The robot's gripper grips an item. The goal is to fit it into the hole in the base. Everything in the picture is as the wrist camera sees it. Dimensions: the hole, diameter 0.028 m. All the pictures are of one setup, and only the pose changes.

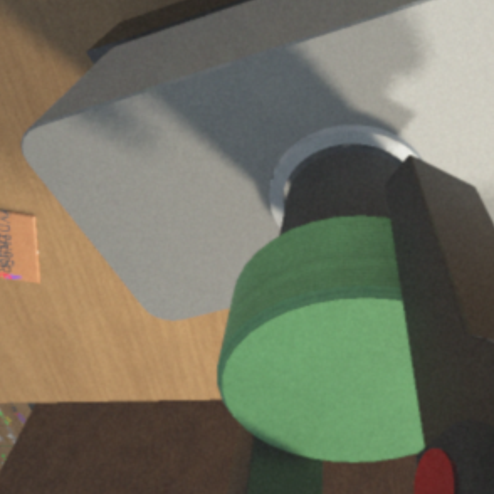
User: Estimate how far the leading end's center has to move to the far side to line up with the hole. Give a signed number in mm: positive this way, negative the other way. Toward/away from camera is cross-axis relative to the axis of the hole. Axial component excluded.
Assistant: 0

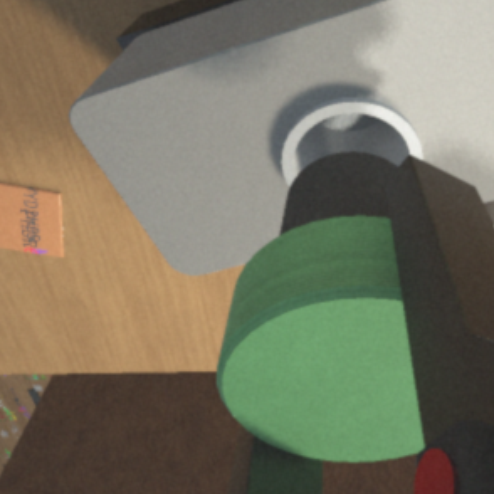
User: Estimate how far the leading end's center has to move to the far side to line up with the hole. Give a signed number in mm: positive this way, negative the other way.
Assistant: 3

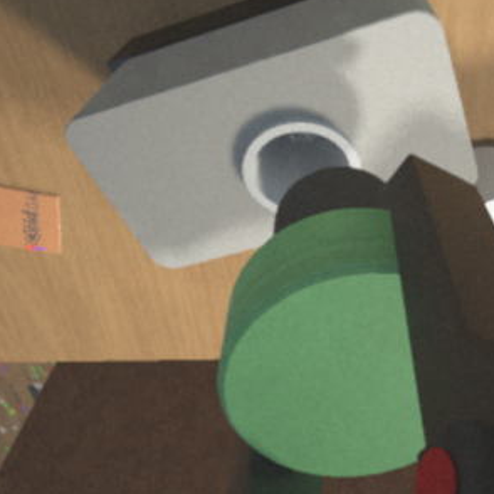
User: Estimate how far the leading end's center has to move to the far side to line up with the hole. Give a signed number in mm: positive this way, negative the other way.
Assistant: 15

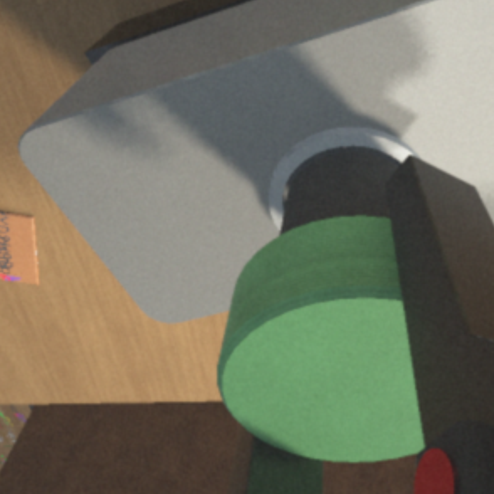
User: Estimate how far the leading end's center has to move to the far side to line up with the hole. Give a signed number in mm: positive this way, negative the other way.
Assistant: 0

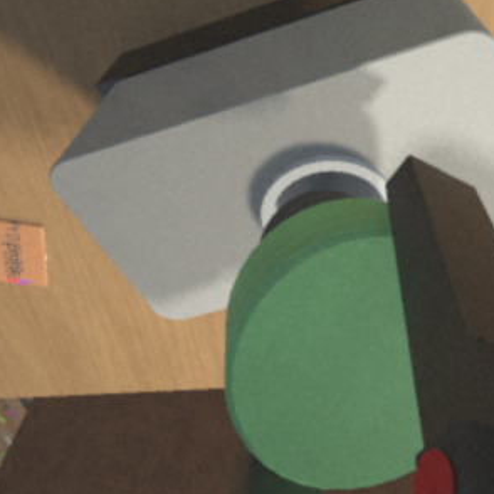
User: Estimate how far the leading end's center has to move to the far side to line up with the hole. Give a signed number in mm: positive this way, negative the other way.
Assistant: 6

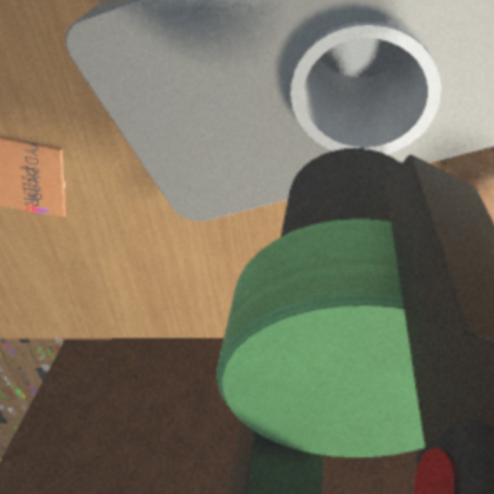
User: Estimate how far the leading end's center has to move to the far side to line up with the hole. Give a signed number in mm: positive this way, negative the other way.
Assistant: -13
